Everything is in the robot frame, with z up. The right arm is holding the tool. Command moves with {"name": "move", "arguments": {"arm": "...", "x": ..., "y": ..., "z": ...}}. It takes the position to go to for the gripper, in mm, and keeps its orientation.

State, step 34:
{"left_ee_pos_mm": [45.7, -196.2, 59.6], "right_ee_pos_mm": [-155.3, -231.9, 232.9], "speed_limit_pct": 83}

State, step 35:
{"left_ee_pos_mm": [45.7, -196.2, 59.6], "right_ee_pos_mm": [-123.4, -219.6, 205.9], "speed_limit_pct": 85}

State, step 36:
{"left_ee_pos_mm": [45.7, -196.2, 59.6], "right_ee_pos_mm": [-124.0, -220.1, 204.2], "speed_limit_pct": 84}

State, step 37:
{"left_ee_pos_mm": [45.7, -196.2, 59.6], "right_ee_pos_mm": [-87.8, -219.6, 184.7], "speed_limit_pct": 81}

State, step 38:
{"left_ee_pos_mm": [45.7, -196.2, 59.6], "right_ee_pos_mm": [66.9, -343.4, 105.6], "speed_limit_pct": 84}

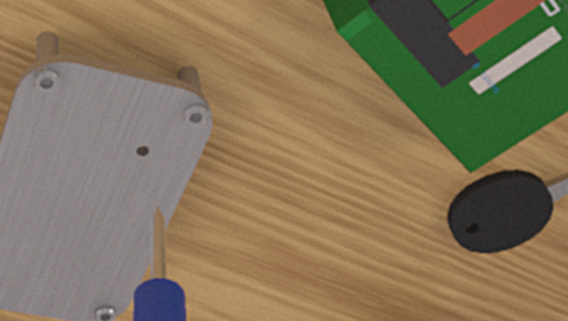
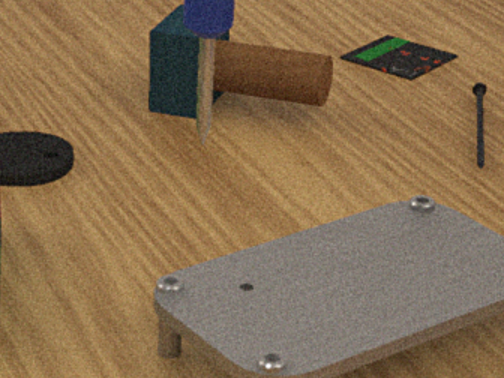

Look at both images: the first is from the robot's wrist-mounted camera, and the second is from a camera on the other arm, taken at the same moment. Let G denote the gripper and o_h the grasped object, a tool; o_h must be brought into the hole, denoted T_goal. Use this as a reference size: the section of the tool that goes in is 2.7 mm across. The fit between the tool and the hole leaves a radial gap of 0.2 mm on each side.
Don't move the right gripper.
{"name": "move", "arguments": {"arm": "right", "x": 66.9, "y": -343.4, "z": 105.6}}

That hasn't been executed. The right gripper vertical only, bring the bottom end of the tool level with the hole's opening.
{"name": "move", "arguments": {"arm": "right", "x": 66.9, "y": -343.4, "z": 67.8}}
